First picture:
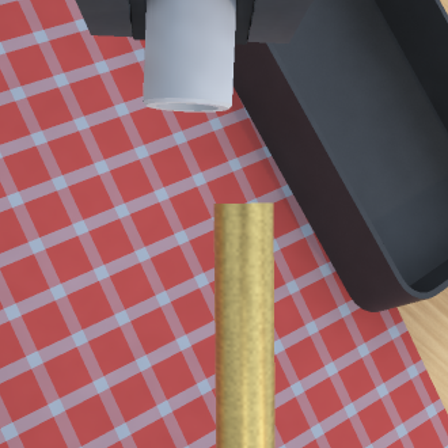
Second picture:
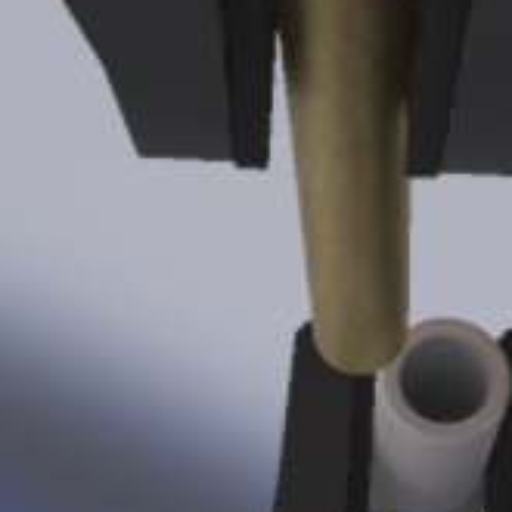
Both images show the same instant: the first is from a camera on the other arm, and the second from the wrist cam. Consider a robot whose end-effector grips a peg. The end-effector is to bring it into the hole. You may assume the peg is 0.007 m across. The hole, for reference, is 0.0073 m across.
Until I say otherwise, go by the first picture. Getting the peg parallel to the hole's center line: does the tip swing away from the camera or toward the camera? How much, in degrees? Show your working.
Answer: If it were straight, the peg would be seen about 89° from end-on
It's seen about 90° from end-on
Its tail end leans 90 - 89 = 1° away from the camera, so its tip points toward the camera
Answer: Away, 1 deg
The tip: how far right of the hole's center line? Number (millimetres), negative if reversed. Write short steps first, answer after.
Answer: Tip at (243,203), hole at (187,107)
Gap along the axis ≈ 10.9 mm
Pushed straight in, it lands at (247,109)
Its miss has a component of 60.5 px right
Scale that way ≈ 8.61 px/mm
Offset = 60.5 / 8.61 = 7.0 mm
Answer: 7.0
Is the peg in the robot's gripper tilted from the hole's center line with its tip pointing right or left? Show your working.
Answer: Tip at (243,203)
20 mm back along its center line: (244,373)
If it were straight, that would be at (236,373)
The difference has a component of 8.8 px right
At about 8.51 px/mm, that's 8.8 / 8.51 = 1.0 mm
Its tail end leans asin(1.0 / 20) = 3° that way, so its tip points left
Answer: Left
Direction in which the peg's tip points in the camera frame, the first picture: [-0.01, -1.00, -0.05]
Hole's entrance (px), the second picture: (445,379)
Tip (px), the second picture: (360,329)
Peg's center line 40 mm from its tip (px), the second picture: (348,76)
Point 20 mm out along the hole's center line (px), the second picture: (467,288)
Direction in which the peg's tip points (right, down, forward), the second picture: [0.06, 0.19, 0.98]
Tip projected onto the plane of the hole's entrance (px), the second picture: (355,375)
